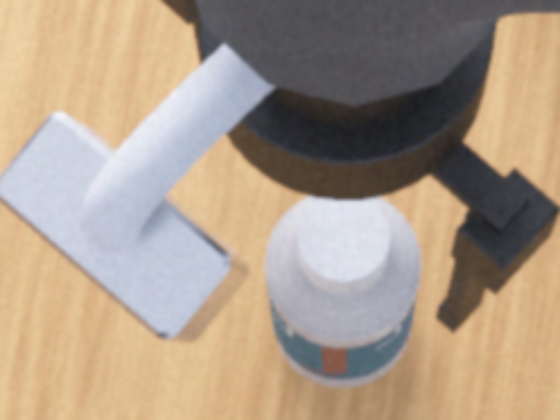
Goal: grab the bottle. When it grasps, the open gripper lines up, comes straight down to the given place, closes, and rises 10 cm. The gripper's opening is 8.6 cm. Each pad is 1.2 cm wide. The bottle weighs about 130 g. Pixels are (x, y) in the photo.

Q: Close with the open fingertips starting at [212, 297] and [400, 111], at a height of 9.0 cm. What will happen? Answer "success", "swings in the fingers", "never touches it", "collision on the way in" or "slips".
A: slips
